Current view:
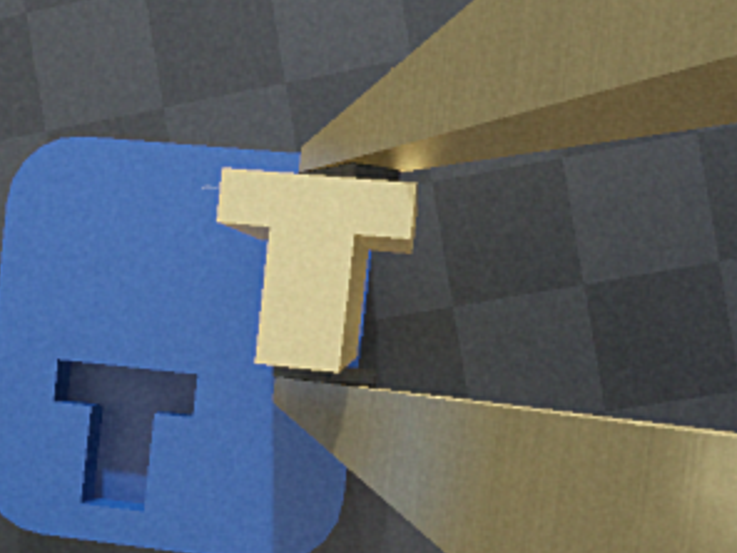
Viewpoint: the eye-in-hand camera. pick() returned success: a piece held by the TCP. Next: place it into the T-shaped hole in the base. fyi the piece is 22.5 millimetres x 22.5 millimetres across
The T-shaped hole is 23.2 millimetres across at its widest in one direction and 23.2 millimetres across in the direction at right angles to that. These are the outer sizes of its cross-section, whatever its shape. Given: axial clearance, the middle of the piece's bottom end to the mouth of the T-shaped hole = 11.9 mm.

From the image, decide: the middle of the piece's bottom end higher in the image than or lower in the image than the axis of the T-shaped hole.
higher
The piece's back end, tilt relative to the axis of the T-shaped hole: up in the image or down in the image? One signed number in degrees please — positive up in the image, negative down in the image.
-3
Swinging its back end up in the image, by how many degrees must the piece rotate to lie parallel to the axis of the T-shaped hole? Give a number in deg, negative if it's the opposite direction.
+3
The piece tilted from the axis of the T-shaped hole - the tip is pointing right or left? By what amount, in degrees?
3 degrees right
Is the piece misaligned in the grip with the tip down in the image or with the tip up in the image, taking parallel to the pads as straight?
up
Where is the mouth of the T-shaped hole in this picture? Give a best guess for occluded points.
(119, 437)
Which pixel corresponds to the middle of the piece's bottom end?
(332, 279)
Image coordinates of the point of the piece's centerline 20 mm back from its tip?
(323, 277)
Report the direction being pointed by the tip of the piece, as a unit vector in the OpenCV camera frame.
[0.23, -0.06, 0.97]
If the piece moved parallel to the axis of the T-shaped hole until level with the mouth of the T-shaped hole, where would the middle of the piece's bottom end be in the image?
(332, 284)
